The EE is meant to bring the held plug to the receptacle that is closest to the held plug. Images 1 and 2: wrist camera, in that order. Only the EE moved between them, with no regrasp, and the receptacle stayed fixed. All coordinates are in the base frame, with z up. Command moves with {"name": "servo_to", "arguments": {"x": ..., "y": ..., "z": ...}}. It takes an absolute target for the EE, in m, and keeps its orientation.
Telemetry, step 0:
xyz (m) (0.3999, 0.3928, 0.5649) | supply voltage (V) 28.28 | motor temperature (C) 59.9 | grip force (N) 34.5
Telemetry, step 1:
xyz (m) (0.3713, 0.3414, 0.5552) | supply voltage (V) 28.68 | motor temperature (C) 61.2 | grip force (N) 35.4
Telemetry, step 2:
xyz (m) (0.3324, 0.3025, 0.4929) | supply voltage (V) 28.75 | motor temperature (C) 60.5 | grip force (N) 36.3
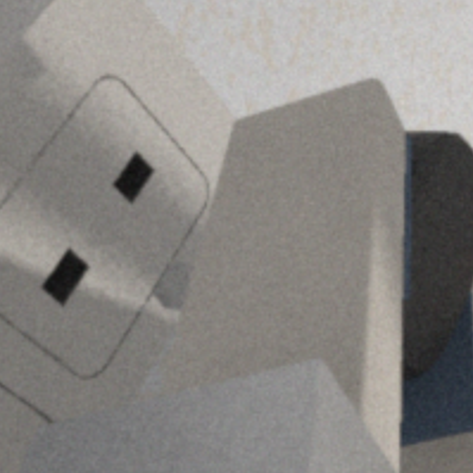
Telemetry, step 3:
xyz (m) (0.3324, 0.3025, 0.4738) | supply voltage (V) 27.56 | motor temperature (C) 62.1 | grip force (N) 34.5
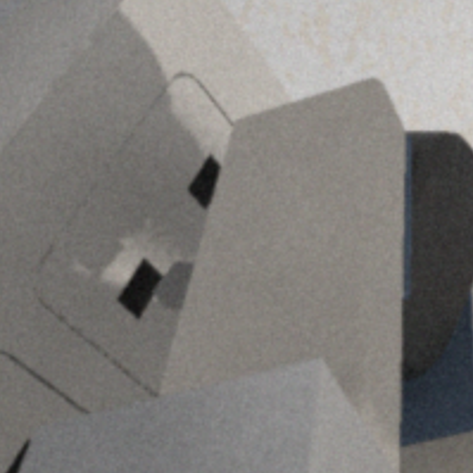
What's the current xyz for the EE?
(0.3324, 0.3025, 0.4738)

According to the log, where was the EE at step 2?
(0.3324, 0.3025, 0.4929)

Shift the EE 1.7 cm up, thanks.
{"name": "servo_to", "arguments": {"x": 0.3324, "y": 0.3025, "z": 0.4908}}
